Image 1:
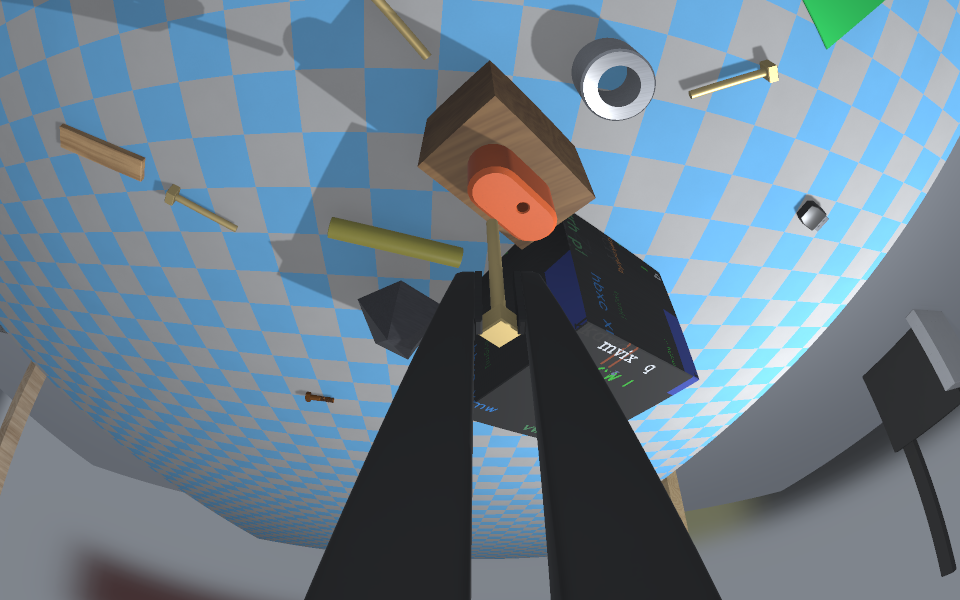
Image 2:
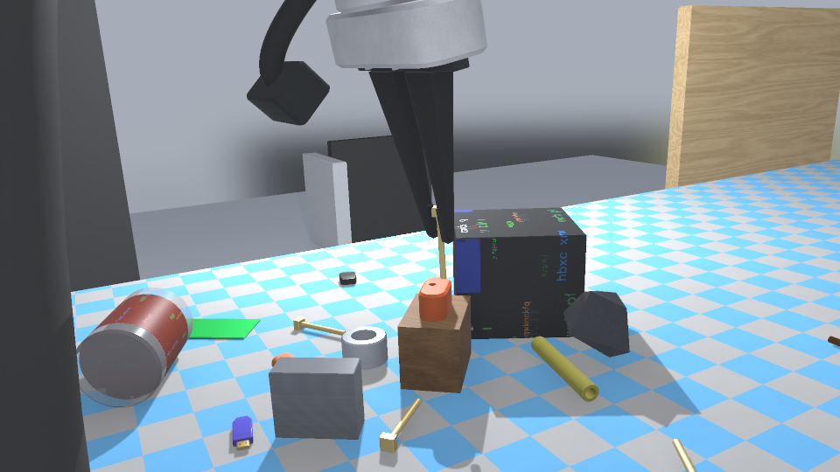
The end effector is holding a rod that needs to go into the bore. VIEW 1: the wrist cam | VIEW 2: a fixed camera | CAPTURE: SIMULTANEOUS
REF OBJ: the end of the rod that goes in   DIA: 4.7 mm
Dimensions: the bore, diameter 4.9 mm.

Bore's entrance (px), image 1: [522, 207]
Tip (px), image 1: [492, 223]
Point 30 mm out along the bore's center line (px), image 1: [530, 258]
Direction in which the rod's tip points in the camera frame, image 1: [-0.02, -0.70, 0.71]
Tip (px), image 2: [443, 278]
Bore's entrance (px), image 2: [432, 284]
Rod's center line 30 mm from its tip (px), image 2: [441, 240]
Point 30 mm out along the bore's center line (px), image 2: [431, 247]
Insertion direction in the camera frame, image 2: [0.03, 0.96, 0.26]
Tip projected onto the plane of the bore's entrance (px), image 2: [443, 288]
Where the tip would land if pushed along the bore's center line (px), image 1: [491, 211]
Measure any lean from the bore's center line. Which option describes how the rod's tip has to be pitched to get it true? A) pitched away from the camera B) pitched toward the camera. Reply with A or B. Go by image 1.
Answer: B
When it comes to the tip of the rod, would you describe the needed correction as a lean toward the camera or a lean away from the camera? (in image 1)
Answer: Toward
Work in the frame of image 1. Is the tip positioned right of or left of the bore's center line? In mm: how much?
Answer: Left, 13 mm
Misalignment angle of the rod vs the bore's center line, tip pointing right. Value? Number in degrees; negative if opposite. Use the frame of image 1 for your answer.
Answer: -0.4
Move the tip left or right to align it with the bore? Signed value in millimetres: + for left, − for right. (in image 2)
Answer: 9
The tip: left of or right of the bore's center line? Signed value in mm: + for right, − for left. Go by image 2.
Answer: 9
